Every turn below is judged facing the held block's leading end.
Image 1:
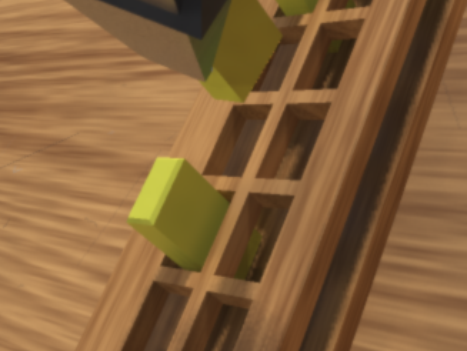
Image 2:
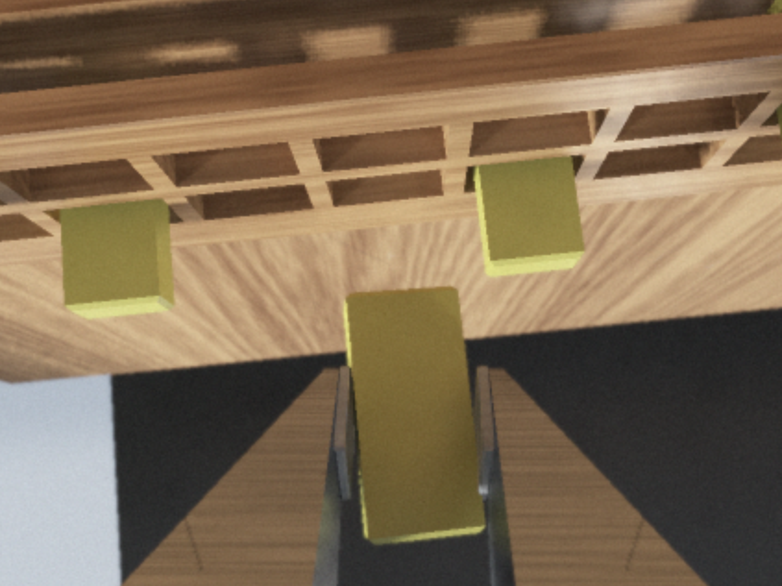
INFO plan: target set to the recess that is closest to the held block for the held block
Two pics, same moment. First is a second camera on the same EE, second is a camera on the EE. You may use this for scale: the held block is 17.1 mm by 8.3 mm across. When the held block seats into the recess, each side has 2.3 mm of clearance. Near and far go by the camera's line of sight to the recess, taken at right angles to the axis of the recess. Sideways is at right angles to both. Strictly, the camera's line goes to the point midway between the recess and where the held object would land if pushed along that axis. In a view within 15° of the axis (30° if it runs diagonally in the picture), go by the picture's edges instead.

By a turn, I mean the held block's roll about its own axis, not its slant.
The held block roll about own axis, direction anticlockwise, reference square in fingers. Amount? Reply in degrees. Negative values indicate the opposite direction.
+7
